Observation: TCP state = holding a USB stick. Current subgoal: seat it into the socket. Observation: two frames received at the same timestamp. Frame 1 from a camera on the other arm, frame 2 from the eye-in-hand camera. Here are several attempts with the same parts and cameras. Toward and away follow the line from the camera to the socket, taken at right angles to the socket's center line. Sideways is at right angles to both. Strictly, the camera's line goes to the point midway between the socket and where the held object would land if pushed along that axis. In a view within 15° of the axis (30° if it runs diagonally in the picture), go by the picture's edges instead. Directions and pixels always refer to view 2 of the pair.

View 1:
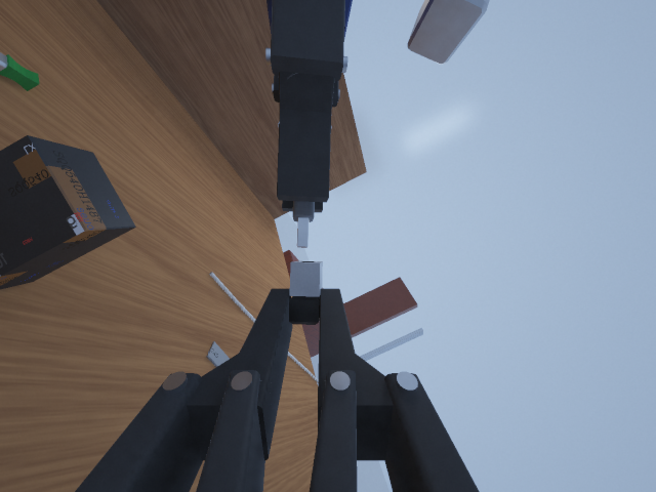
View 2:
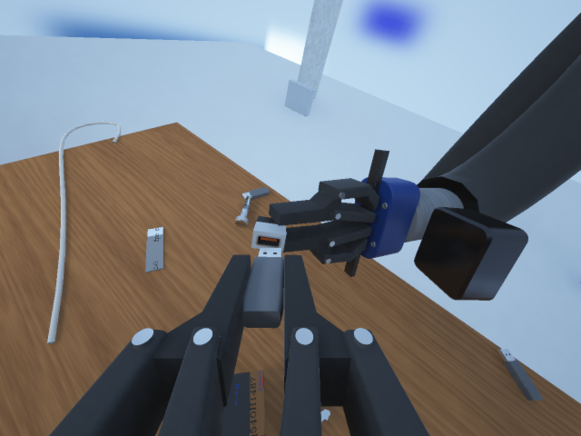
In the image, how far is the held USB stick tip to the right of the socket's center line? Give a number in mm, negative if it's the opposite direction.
+2.1
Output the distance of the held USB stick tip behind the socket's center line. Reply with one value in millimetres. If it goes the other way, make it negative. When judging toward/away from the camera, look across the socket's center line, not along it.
+2.5
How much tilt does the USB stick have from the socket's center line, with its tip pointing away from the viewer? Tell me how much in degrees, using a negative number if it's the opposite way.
0
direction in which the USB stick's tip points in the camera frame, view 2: [0.00, -0.33, 0.95]

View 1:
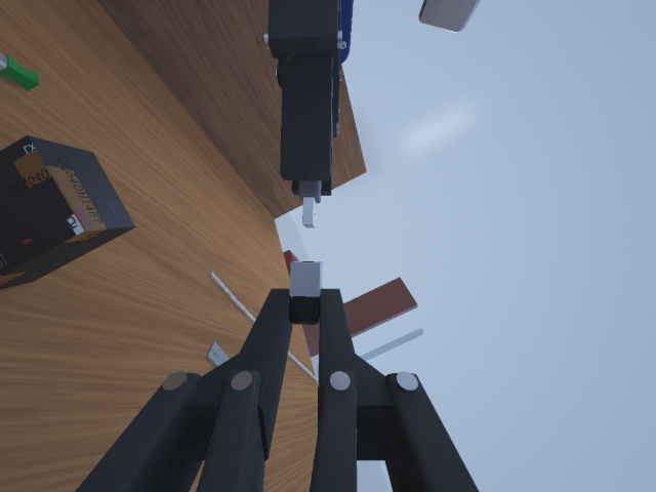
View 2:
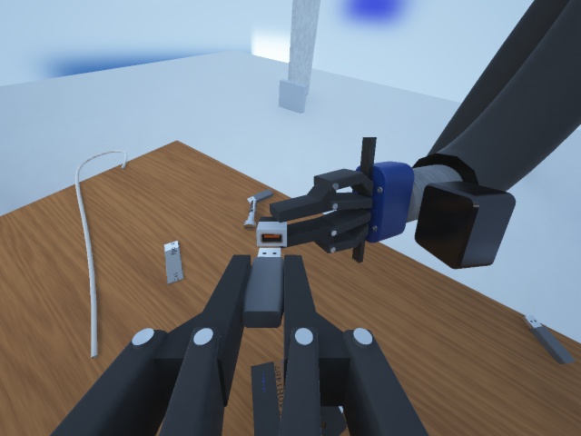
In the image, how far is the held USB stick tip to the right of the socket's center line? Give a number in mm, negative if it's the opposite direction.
0.0
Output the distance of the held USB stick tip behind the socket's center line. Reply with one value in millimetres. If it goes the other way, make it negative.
0.0
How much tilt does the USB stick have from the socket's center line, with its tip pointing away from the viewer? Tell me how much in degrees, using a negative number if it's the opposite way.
0
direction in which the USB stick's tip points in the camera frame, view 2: [-0.01, -0.33, 0.94]

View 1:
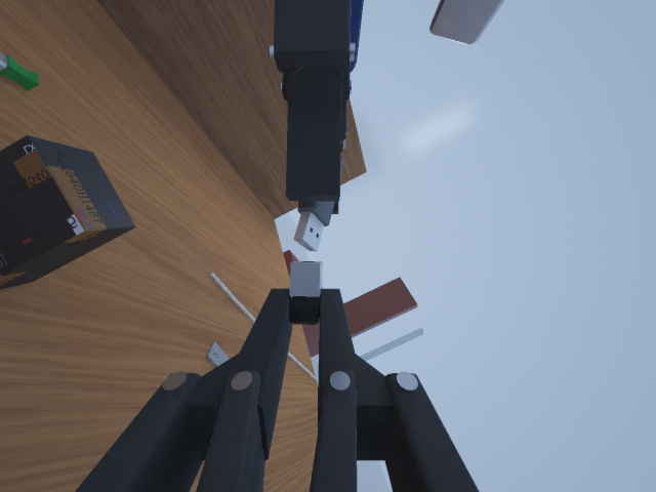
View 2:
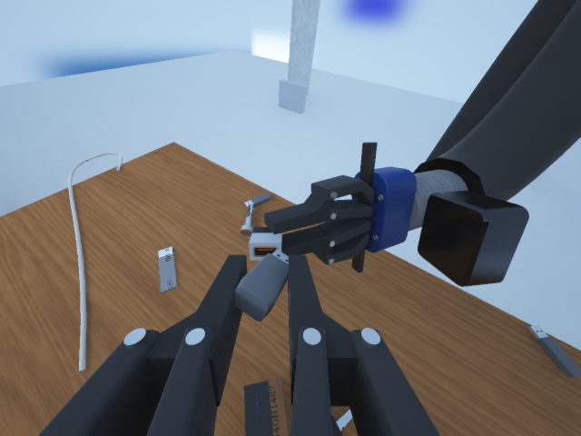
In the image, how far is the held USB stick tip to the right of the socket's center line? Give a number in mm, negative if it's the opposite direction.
+10.9
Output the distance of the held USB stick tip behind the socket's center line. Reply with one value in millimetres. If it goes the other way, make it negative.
-1.1
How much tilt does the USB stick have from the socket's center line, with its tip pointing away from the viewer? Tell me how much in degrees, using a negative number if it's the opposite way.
+10
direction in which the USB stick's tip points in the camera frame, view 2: [0.26, -0.12, 0.96]

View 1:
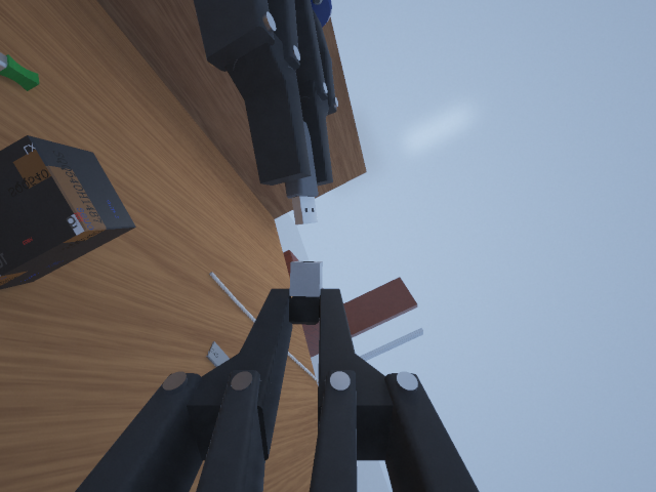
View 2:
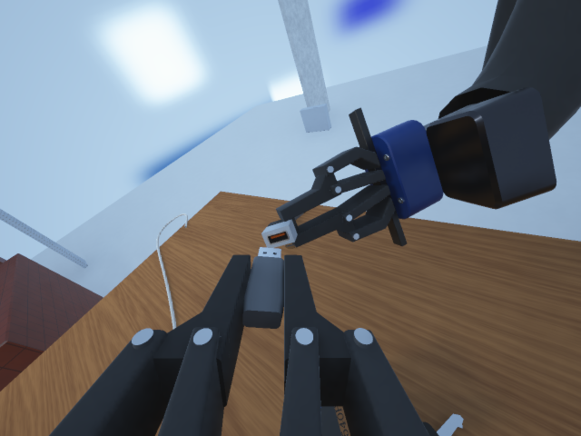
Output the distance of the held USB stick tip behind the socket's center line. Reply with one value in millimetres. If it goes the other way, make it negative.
+1.5
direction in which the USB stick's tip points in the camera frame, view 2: [-0.01, -0.33, 0.94]
